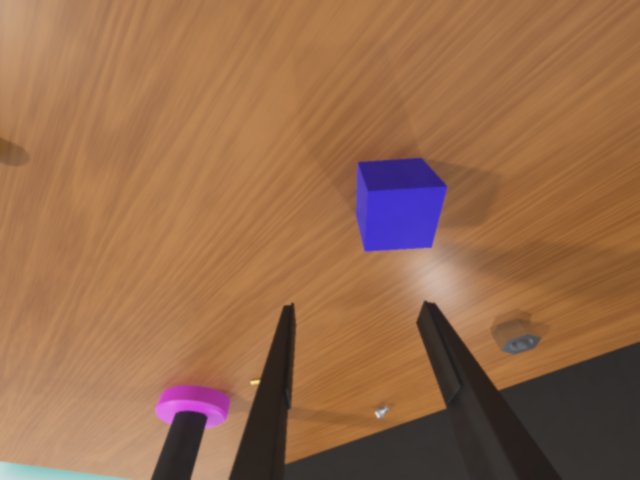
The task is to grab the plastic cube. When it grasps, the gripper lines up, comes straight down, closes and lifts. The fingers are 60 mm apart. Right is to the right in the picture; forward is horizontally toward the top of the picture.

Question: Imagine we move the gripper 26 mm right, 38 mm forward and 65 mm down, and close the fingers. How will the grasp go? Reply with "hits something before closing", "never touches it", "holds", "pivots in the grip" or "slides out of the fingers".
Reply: holds

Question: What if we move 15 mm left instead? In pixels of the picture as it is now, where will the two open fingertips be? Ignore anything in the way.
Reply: (265, 314) and (389, 312)

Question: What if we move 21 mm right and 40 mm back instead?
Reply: (335, 356) and (439, 354)

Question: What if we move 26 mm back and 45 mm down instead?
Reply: (301, 282) and (389, 280)

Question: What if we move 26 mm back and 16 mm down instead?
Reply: (299, 318) and (400, 316)
